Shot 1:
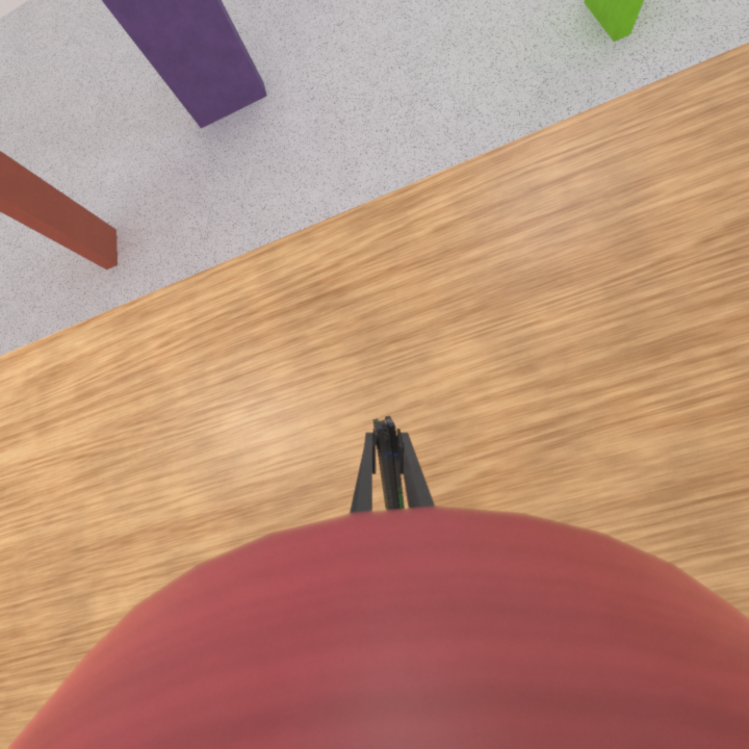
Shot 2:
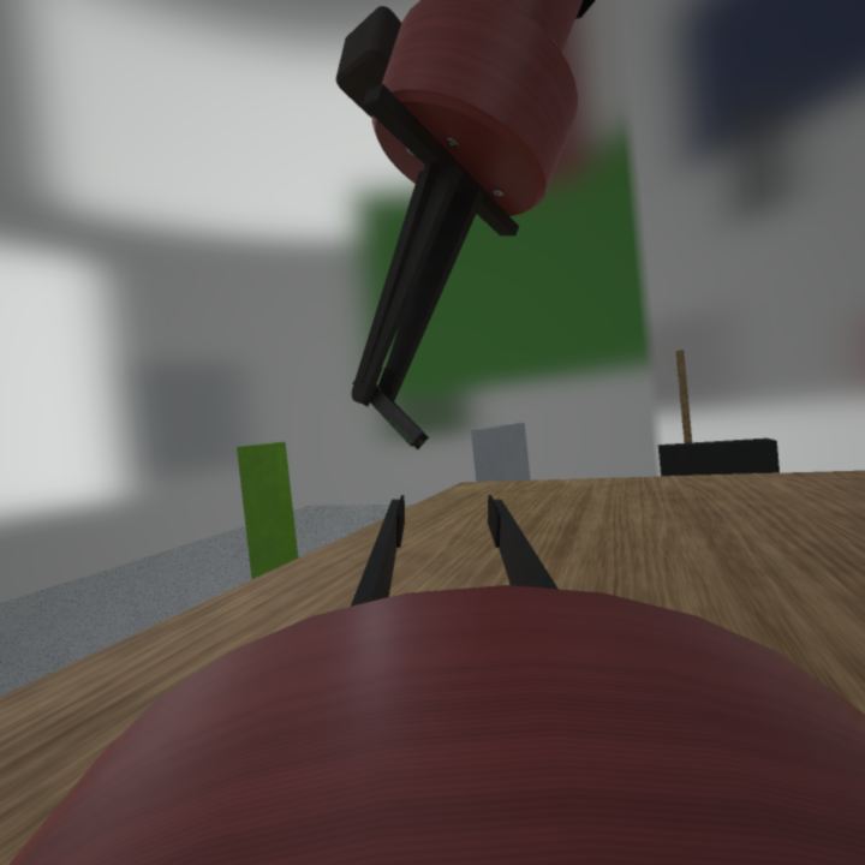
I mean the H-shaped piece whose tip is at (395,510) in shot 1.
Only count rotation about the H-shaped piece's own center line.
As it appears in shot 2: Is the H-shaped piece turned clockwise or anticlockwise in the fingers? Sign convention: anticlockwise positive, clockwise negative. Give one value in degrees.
-14.9
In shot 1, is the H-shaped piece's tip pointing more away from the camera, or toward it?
Away
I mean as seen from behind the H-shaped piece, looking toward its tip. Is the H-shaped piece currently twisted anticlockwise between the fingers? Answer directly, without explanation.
Yes
